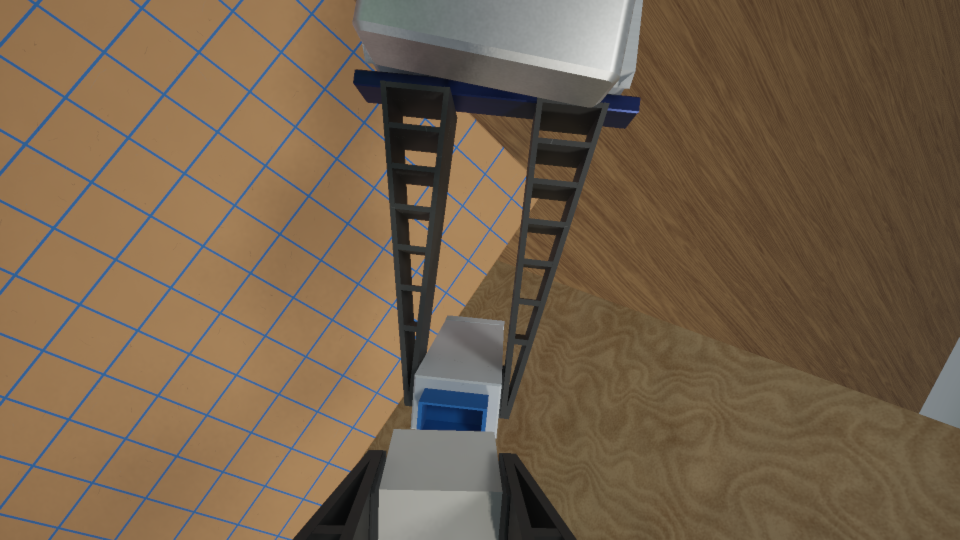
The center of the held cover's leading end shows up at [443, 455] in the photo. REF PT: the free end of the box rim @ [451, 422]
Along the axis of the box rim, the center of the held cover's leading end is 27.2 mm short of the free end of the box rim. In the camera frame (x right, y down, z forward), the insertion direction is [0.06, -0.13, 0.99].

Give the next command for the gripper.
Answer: Tilt the held cover's rear end 7.4° left and 4.0° toward the camera, pivoting on its leading end. Move the held cover 5 mm away from the camera. Then slide it straight on.
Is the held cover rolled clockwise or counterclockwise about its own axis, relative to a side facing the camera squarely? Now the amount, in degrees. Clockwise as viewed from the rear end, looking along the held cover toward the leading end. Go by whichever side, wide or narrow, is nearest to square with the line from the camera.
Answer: 0.0°
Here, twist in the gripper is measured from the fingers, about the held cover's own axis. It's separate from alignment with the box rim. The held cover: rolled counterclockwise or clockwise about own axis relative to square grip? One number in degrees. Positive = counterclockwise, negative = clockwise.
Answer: 0.0
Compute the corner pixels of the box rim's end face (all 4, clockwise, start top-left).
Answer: [418, 401], [487, 409], [484, 443], [415, 436]
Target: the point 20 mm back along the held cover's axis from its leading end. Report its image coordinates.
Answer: [439, 516]
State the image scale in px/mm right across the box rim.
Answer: 3.2
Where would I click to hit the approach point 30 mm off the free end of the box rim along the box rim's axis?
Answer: [436, 480]
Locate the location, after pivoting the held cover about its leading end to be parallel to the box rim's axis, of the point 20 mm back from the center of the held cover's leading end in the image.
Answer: [429, 508]
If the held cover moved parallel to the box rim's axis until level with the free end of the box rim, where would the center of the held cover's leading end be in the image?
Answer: [455, 408]
